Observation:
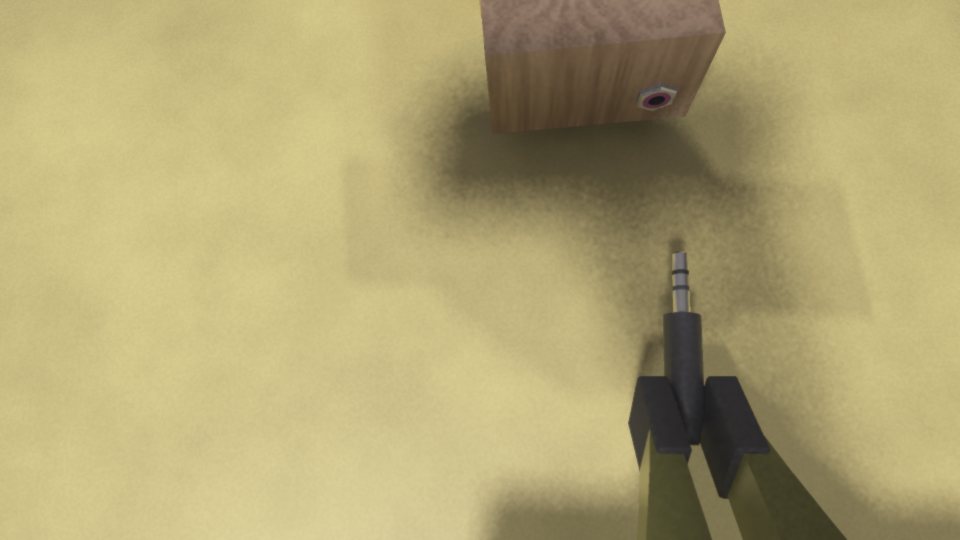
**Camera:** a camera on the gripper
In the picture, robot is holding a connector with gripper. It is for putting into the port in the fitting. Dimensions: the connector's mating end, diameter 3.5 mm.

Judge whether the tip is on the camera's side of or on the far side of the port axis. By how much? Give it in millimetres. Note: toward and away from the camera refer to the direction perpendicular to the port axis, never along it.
0 mm
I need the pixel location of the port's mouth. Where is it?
(656, 100)
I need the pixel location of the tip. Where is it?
(679, 252)
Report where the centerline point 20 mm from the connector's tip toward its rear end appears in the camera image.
(682, 343)
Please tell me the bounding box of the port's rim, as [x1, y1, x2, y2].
[648, 95, 665, 105]
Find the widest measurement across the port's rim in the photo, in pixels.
18
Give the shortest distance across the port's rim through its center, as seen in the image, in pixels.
9
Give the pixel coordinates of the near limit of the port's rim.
(655, 96)
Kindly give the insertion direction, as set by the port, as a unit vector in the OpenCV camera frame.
[-0.07, -0.95, 0.29]
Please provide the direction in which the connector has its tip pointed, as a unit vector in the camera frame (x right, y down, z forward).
[0.06, -0.96, 0.27]
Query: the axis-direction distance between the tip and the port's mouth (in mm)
38
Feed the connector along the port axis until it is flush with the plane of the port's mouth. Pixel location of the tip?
(653, 101)
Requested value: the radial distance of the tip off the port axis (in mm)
1
